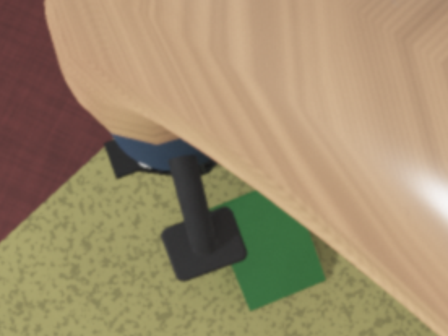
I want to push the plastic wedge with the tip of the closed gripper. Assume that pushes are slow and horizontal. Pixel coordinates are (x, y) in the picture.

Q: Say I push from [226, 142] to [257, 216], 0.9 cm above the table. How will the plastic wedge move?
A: It slides along with almost no turn.
